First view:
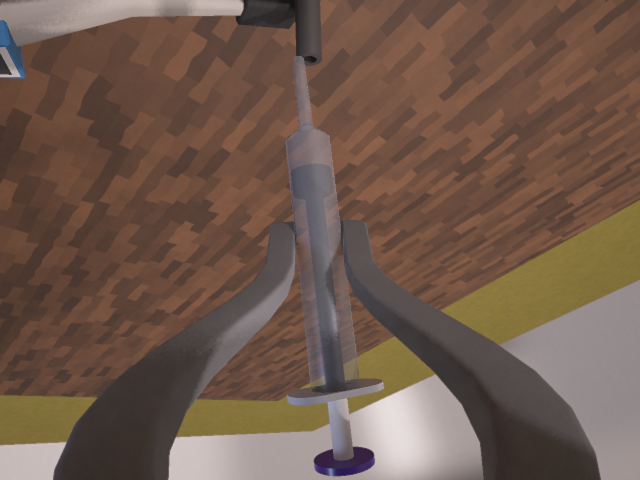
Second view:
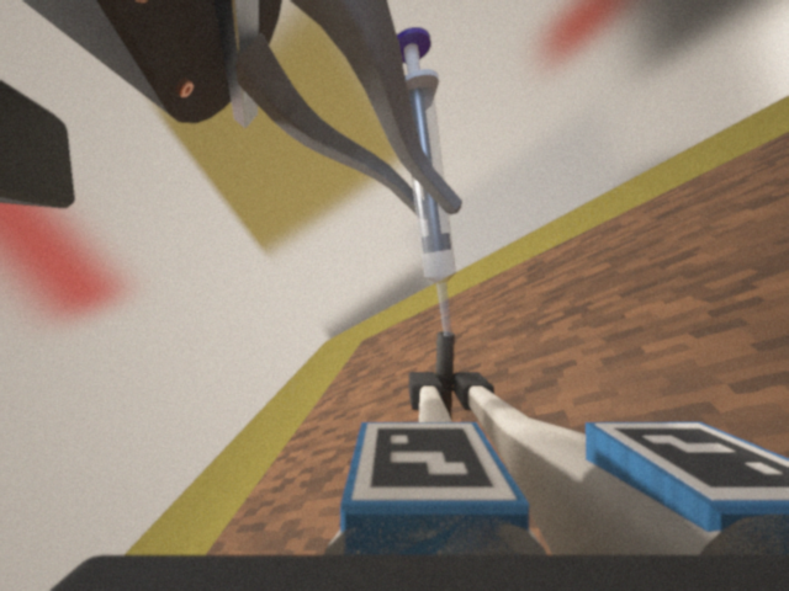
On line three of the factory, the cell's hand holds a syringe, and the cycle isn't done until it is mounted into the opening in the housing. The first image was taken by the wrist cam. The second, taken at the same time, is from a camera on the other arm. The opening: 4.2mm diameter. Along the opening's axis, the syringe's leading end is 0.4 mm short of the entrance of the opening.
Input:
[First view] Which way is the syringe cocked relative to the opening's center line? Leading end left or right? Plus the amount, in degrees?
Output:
Left, 4.5 degrees
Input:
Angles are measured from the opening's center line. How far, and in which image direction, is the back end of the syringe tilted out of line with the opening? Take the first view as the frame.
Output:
4.5° to the right
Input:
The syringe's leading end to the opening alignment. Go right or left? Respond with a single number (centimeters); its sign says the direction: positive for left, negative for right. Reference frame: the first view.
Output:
-0.30
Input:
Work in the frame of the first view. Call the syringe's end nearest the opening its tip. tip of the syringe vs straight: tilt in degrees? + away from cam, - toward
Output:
+7.8°
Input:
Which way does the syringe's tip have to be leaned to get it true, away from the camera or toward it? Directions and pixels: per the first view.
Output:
Toward
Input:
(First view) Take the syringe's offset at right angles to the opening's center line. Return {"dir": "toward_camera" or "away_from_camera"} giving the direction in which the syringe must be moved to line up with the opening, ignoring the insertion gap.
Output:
{"dir": "away_from_camera"}
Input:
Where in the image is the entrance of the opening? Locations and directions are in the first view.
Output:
(309, 59)
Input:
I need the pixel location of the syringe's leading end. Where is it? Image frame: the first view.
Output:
(298, 59)
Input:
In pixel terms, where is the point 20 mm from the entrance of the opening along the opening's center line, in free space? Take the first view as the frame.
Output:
(311, 132)
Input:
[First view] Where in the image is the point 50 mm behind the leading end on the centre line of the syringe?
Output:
(319, 240)
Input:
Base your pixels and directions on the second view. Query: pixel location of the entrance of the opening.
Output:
(445, 333)
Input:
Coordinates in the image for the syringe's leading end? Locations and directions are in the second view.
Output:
(448, 334)
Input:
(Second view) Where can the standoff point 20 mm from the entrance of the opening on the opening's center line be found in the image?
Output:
(447, 283)
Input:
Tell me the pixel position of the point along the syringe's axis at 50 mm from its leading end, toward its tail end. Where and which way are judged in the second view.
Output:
(430, 201)
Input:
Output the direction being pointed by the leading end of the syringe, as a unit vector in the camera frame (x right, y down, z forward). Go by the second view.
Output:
[0.15, 0.98, 0.13]
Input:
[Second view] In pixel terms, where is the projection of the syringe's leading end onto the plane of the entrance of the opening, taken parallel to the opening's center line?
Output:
(448, 335)
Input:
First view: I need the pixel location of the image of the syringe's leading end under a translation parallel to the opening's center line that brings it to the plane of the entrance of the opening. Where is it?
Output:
(298, 58)
